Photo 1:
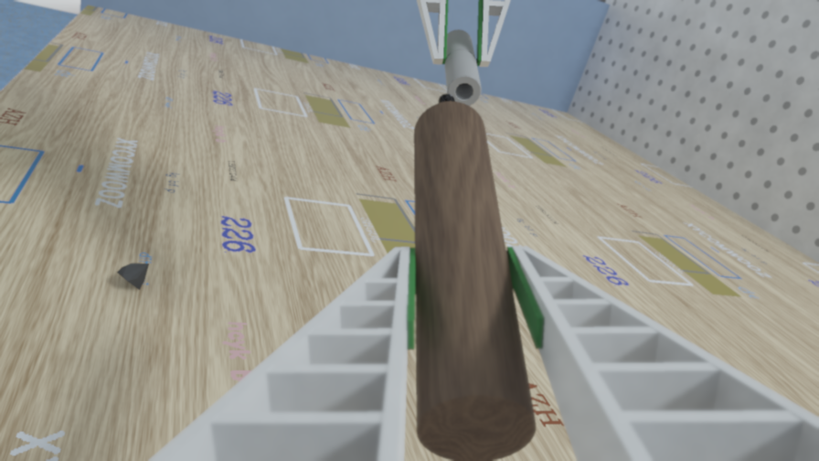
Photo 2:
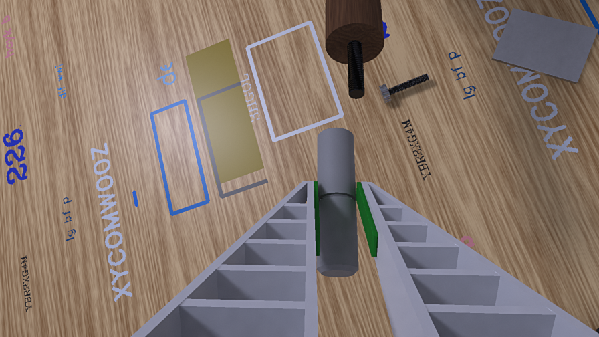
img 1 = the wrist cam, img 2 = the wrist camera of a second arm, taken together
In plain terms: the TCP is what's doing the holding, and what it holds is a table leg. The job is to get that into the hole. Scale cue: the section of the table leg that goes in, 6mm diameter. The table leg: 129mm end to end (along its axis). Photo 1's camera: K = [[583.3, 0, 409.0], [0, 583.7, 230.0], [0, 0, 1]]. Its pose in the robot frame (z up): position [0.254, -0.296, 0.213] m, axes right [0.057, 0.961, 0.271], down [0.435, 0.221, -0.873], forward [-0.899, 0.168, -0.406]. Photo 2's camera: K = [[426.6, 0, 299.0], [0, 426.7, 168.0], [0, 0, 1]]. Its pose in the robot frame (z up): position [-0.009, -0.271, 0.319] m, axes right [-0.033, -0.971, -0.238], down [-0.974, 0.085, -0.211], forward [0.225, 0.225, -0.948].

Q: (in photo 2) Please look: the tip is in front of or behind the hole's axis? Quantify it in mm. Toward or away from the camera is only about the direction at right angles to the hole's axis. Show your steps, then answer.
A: Photo 2: tip at (356, 94), hole at (335, 136)
Photo 1: tip at (446, 100), hole at (464, 91)
Let g be the gap along the axis, d the offset away from photo 2's camera, and s the offset to the right in photo 2
s ≈ 8.0 mm
In photo 2 it looks 15.1 mm out along the axis: 0.86 g - 0.51 d + 0.02 s = 15.1
In photo 1 it looks 2.0 mm out along the axis: 0.44 g + 0.85 d - 0.3 s = 2.0
Solving: g = 15.6 mm, d = -2.9 mm
=> 2.9 mm in front
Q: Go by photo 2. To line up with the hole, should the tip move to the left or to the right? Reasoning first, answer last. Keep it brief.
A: Tip at (356, 94), hole at (335, 136)
Gap along the axis ≈ 15.7 mm
Pushed straight in, it lands at (358, 131)
Its miss has a component of 23.0 px to the right
Scale that way ≈ 2.87 px/mm
Offset = 23.0 / 2.87 = 8.0 mm
=> Left
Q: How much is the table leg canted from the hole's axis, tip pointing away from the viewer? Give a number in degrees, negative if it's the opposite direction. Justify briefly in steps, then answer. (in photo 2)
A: Tip at (356, 94)
30 mm back along its center line: (354, 31)
If it were straight, that would be at (354, 31)
The difference has a component of 0.0 px away from the viewer
At about 1.84 px/mm, that's 0.0 / 1.84 = 0.0 mm
Its rear end leans asin(0.0 / 30) = 0° that way
=> 0
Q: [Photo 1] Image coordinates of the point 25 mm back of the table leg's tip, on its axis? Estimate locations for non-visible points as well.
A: (449, 136)
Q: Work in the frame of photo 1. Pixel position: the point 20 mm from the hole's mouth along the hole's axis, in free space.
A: (468, 117)
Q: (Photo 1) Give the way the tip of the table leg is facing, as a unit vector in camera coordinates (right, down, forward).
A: [0.01, -0.63, 0.78]
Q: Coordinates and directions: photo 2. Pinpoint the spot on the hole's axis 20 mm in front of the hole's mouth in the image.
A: (334, 90)
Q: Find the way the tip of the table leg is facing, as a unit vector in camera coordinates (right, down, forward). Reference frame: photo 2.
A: [-0.02, 0.90, -0.44]
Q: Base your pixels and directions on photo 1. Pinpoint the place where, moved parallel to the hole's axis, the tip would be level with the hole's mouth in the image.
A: (444, 81)
